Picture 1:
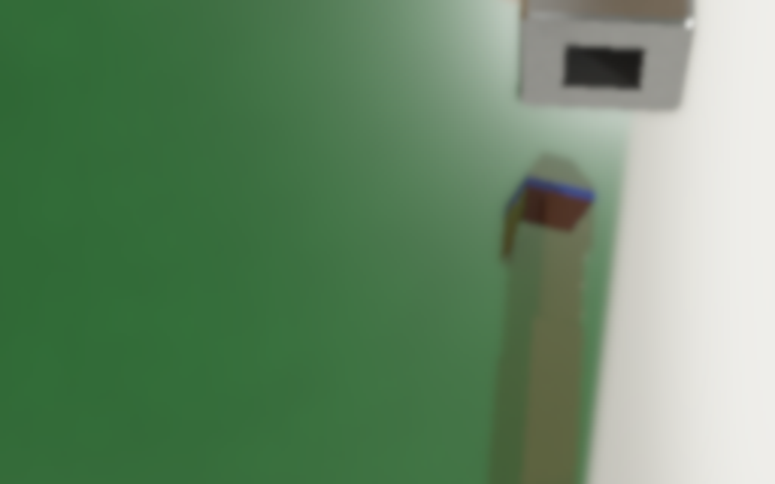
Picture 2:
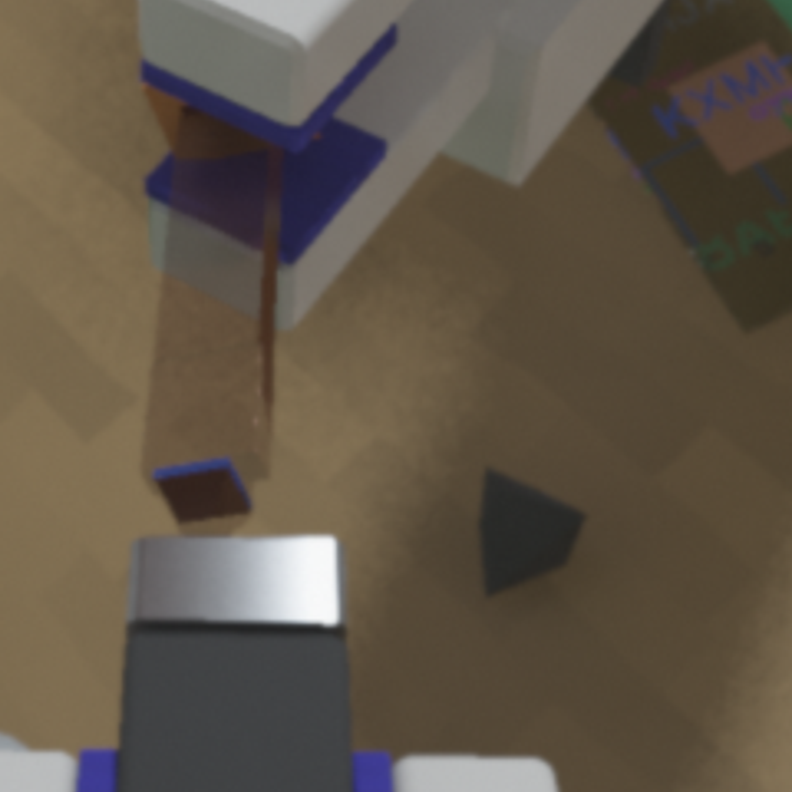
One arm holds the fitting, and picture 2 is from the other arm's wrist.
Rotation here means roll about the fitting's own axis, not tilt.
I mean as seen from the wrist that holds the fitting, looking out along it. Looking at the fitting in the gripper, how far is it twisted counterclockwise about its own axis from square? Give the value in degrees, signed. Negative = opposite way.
-18

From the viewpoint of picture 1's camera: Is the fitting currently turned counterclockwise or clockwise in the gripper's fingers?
Clockwise

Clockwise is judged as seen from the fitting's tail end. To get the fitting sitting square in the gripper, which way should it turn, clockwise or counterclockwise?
Counterclockwise

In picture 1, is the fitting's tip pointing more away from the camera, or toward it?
Away

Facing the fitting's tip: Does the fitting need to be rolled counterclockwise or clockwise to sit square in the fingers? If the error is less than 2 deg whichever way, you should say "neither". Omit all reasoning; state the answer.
Clockwise
